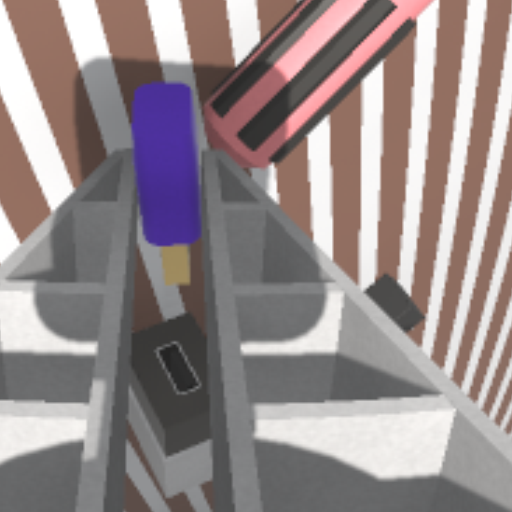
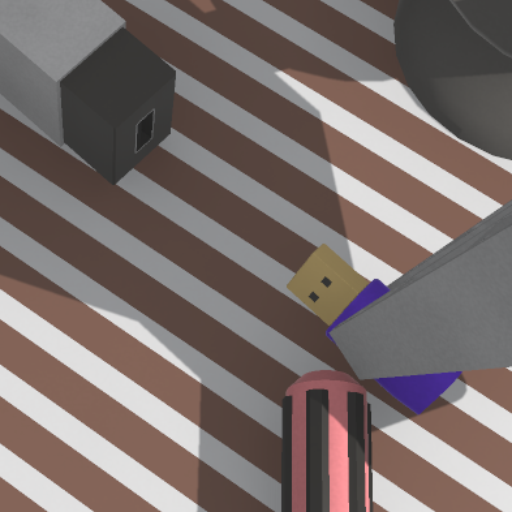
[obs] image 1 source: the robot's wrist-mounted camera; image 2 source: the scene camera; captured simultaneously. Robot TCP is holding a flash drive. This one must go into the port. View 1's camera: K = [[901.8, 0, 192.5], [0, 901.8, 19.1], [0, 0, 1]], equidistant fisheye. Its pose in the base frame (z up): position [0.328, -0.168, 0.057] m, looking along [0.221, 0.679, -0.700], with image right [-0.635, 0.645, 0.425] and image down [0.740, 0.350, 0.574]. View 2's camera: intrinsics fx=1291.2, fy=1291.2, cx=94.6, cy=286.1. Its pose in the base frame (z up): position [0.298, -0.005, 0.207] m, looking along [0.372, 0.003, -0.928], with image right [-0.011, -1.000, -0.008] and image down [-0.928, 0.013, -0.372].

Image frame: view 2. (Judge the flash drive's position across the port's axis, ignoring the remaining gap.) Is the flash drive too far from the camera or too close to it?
Too close to the camera, by 1 mm.

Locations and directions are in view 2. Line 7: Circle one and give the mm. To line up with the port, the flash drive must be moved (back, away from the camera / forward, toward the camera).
Back, away from the camera, 1 mm

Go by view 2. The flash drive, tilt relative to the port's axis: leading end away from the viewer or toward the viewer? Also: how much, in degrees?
5 degrees toward

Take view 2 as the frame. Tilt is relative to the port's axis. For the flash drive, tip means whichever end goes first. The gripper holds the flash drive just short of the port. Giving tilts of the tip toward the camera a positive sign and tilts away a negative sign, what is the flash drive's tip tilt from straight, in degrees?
+5°

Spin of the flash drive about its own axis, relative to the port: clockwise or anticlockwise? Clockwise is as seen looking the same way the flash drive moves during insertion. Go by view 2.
clockwise
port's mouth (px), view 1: (177, 368)
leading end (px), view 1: (177, 259)
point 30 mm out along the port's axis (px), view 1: (175, 295)
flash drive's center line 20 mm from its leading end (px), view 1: (169, 183)
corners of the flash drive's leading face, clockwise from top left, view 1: (165, 235), (189, 234), (190, 284), (164, 285)
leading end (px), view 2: (304, 264)
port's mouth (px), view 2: (144, 131)
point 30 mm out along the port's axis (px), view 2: (251, 222)
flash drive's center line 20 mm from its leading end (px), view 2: (380, 333)
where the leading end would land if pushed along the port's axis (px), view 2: (144, 128)
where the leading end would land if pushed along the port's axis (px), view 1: (180, 373)
